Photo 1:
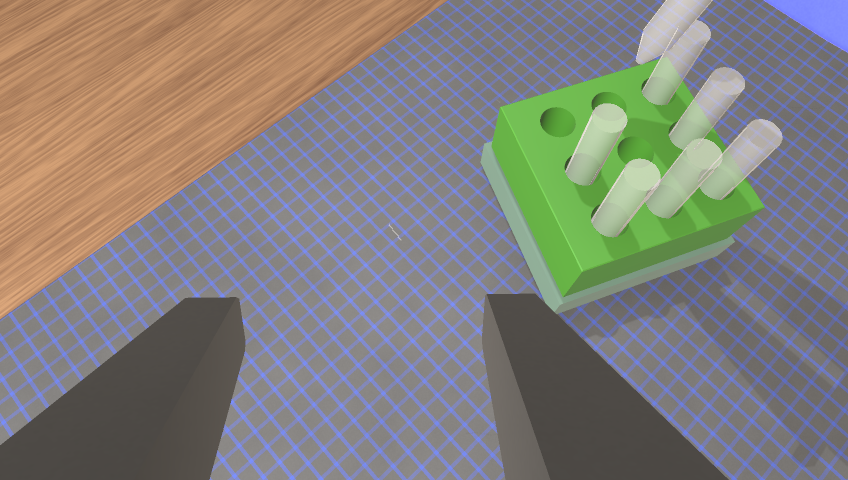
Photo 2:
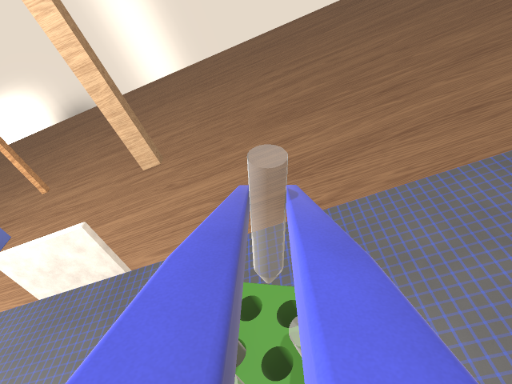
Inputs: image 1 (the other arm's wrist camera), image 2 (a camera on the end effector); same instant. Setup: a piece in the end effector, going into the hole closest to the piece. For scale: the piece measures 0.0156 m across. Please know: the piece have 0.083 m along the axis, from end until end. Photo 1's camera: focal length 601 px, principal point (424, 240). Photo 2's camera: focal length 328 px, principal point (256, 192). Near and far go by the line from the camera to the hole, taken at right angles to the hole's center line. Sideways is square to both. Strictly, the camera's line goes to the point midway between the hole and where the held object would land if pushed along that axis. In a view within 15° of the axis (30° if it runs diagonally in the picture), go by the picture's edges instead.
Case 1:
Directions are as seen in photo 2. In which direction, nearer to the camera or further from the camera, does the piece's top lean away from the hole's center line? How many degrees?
12 degrees nearer

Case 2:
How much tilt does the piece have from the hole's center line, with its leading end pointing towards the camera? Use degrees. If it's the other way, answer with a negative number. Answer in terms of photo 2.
-12

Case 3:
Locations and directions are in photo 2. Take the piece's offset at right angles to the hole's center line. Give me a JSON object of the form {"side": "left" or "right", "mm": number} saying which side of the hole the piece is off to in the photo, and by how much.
{"side": "left", "mm": 2}

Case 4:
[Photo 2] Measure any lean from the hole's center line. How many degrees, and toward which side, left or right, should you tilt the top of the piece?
16 degrees, left

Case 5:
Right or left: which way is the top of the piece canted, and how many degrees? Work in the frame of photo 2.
Right, 16 degrees

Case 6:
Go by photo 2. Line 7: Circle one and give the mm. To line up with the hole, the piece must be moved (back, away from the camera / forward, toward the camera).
Back, away from the camera, 3 mm
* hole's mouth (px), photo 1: (609, 106)
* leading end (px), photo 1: (639, 61)
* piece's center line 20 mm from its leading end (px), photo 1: (666, 28)
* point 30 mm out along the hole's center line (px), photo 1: (627, 70)
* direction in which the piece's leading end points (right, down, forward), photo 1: [-0.32, 0.51, 0.80]
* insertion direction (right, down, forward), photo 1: [-0.02, 0.39, 0.92]
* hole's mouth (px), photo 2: (291, 313)
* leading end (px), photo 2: (268, 280)
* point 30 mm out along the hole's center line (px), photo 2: (275, 285)
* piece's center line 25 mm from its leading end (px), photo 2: (268, 251)
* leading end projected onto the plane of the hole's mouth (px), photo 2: (290, 319)
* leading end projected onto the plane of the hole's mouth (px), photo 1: (613, 111)

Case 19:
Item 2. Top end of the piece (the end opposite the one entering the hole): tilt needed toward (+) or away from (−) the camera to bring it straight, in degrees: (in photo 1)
17°
